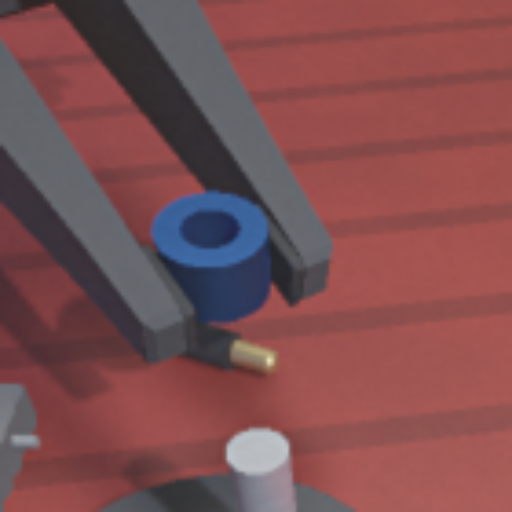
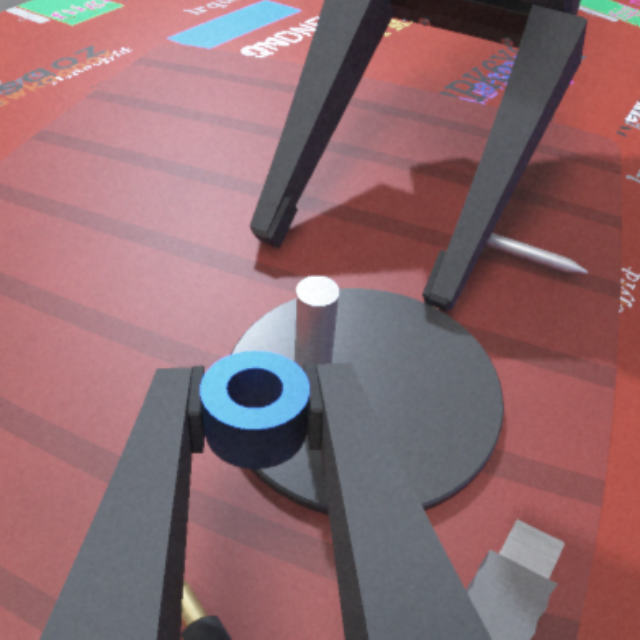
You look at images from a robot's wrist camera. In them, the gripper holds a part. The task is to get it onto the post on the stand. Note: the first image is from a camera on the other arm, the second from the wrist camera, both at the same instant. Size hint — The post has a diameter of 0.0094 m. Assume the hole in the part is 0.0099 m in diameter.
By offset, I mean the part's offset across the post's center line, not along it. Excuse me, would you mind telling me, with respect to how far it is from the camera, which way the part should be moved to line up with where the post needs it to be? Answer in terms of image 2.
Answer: Farther from the camera
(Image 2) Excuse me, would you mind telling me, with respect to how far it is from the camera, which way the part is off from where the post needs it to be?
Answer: Too near the camera
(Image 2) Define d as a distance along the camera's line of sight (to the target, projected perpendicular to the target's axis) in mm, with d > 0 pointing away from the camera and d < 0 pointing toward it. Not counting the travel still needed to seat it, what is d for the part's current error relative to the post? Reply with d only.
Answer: -38.6
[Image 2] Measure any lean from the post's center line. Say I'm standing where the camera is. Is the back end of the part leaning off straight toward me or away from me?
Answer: Away
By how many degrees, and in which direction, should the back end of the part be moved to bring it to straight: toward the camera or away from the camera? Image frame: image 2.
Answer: 6°, toward the camera
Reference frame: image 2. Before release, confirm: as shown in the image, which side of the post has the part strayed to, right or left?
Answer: Left
